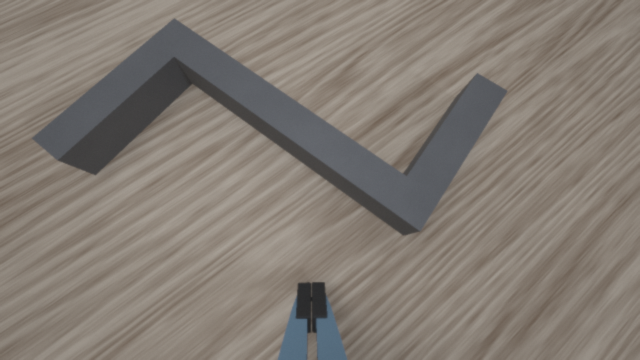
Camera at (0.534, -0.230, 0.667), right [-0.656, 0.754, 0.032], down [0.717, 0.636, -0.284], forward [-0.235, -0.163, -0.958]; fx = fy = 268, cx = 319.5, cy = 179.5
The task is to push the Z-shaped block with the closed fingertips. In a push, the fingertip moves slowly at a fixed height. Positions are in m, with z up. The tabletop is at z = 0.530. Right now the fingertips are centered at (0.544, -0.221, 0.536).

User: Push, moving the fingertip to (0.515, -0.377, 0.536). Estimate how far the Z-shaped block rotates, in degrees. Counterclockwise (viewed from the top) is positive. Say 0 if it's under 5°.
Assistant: -8
